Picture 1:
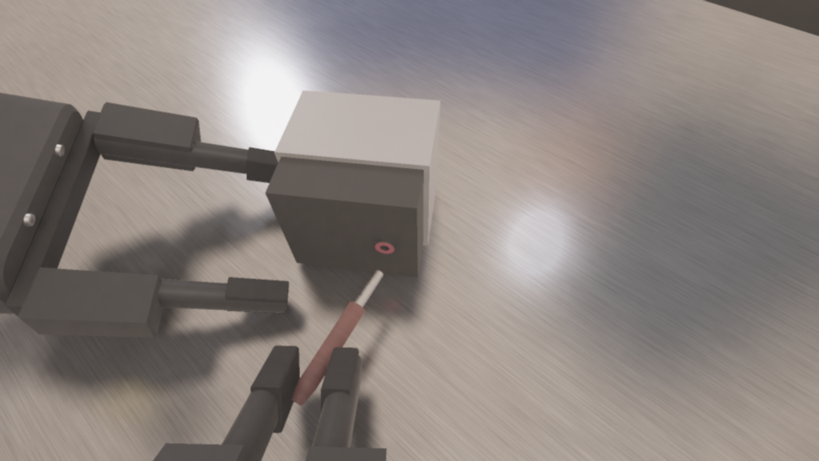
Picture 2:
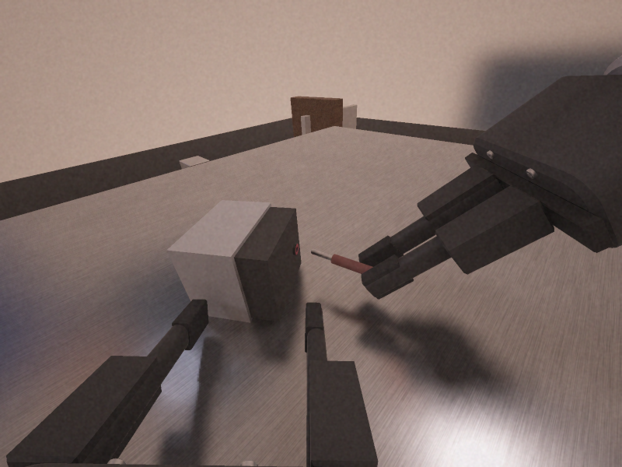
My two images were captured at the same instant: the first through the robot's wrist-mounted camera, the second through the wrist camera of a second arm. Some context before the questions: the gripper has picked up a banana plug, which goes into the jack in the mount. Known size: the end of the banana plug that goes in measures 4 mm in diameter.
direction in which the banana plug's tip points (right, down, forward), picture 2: [-0.85, -0.26, 0.45]
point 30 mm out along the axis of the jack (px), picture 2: [336, 252]
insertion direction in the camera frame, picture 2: [-0.98, -0.07, 0.20]
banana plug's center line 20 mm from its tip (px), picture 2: [335, 259]
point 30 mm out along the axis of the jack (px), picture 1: [371, 311]
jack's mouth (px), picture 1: [384, 248]
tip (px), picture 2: [311, 251]
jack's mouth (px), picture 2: [296, 249]

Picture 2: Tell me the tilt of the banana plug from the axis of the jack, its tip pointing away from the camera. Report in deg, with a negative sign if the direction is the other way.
15.0
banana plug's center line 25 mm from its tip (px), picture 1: [347, 321]
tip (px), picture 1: [379, 271]
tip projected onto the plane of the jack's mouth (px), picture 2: [297, 249]

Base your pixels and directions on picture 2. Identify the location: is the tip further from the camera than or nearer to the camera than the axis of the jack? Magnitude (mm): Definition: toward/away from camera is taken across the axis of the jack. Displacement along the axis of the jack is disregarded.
0.4 mm further
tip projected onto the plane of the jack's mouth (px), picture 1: [384, 248]

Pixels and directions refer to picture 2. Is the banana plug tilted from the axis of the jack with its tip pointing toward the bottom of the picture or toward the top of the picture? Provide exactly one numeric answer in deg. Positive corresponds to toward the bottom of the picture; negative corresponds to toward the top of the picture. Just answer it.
-12.5

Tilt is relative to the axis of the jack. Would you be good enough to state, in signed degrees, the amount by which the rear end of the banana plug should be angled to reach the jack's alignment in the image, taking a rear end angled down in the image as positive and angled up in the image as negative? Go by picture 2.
-12.5°
